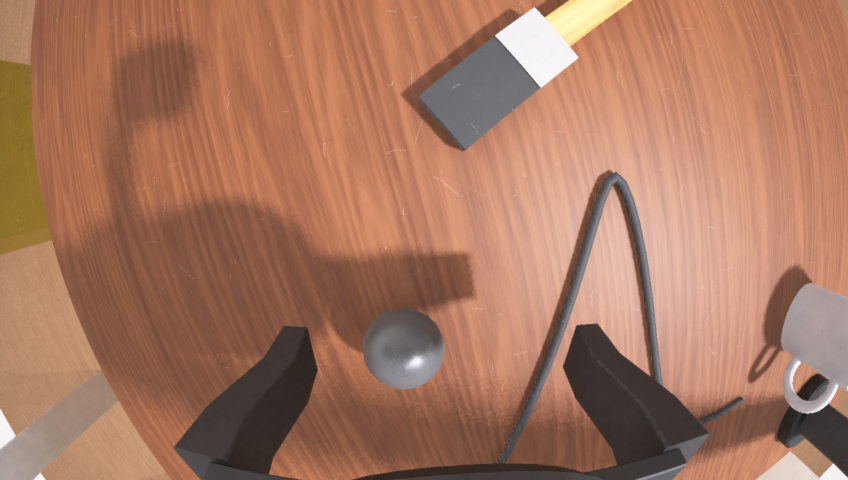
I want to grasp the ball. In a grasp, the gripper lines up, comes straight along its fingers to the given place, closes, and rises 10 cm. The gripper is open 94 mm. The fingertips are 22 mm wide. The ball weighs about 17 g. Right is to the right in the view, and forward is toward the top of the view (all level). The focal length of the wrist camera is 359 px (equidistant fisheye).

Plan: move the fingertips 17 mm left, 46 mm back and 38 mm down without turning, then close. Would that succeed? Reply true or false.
false
